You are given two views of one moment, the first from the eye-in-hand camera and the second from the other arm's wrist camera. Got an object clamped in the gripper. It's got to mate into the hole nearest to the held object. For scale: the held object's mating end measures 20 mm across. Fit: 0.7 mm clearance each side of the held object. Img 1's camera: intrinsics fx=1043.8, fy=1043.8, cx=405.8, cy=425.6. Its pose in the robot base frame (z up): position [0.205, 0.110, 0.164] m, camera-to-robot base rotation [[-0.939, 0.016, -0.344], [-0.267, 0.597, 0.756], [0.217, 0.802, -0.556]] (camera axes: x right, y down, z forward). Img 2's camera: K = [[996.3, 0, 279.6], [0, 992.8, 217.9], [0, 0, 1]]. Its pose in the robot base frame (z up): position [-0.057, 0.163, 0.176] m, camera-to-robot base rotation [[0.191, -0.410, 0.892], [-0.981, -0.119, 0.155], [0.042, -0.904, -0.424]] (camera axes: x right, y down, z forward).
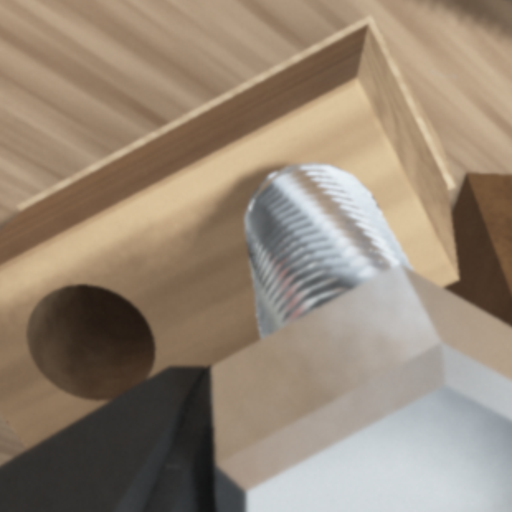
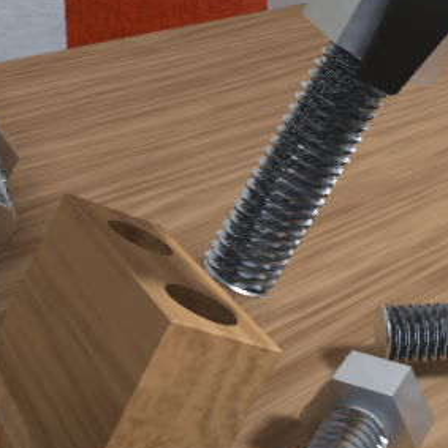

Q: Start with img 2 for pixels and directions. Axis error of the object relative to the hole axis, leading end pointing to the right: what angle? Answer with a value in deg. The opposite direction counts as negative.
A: -2

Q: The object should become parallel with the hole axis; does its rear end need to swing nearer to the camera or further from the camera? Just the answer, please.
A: further
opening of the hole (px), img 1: (316, 232)
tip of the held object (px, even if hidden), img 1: (311, 226)
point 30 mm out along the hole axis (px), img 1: (300, 305)
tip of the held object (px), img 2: (235, 277)
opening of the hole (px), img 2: (201, 304)
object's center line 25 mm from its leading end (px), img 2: (281, 198)
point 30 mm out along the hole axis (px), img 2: (254, 204)
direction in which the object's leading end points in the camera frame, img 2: [-0.48, 0.82, 0.33]
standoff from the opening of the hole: 10.5 mm
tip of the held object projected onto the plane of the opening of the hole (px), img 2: (216, 311)
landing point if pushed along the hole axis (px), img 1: (316, 204)
